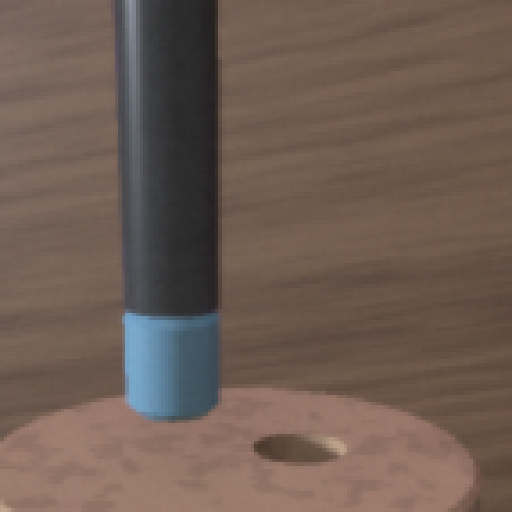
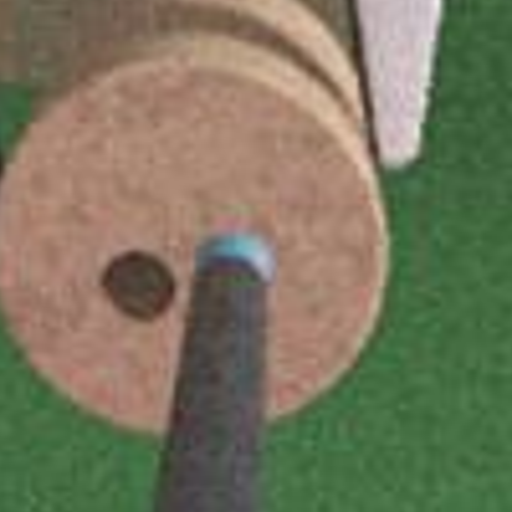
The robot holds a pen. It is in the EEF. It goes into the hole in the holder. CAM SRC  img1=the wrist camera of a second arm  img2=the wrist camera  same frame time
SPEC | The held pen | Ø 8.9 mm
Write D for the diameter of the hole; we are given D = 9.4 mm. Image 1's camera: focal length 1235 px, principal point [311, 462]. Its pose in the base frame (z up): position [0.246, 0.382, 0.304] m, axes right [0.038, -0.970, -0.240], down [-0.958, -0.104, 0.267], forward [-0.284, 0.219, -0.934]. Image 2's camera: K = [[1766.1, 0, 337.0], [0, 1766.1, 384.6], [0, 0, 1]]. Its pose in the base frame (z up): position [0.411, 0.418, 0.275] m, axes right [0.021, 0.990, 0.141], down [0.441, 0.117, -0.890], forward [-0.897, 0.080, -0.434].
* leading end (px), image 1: [174, 410]
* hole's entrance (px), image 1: [299, 448]
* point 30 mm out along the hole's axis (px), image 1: [305, 140]
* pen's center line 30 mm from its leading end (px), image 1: [167, 86]
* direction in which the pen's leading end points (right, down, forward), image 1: [-0.02, 0.93, 0.37]
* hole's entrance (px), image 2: [137, 287]
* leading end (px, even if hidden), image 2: [232, 265]
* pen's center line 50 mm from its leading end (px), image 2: [216, 423]
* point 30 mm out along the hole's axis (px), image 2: [116, 379]
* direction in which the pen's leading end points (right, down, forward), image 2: [-0.03, -0.35, 0.93]
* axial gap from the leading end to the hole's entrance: 4.7 mm
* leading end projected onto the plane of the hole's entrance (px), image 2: [233, 253]
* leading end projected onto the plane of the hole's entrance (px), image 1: [175, 455]
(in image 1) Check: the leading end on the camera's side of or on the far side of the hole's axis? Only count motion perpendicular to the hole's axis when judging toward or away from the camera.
camera's side
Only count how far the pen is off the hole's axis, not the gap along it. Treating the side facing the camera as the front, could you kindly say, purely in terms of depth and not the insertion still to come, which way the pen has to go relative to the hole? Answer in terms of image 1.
Toward the back
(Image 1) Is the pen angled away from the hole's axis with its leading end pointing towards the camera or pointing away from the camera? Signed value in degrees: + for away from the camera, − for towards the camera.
1
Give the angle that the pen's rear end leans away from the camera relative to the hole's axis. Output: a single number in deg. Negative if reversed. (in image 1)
-1
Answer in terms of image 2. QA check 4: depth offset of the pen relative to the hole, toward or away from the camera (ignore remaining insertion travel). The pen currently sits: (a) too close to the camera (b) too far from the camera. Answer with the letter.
a
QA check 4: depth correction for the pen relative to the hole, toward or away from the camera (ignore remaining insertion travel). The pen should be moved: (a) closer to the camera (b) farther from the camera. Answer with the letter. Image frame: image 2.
b
